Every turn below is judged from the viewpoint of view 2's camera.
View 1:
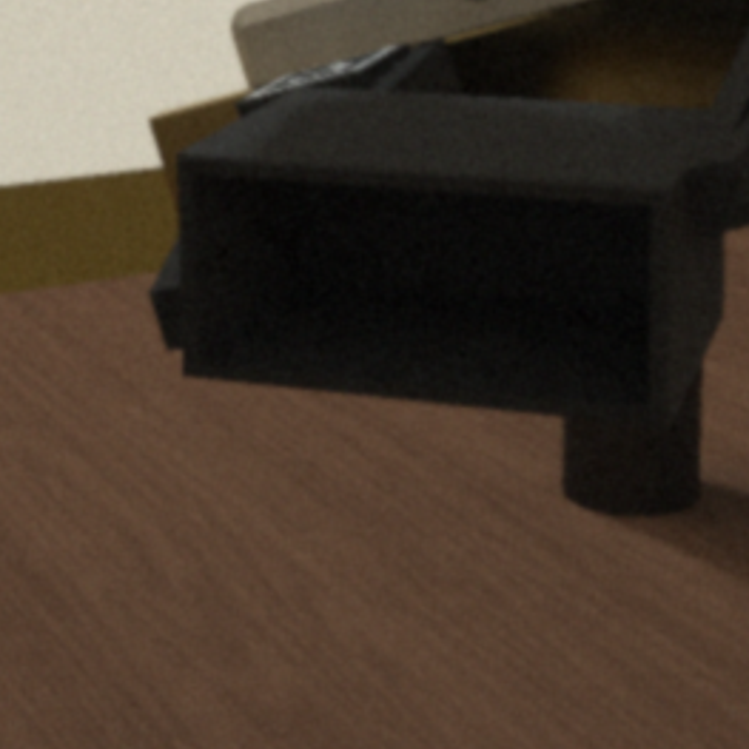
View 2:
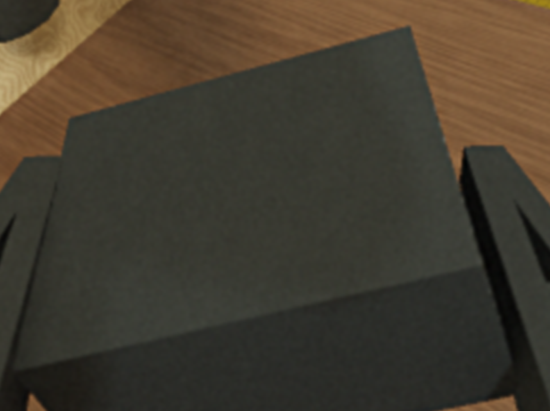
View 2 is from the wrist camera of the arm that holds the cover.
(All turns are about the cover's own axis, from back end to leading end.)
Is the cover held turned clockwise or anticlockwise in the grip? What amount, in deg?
Anticlockwise, 17 degrees
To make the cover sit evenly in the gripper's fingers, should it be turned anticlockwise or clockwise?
Clockwise
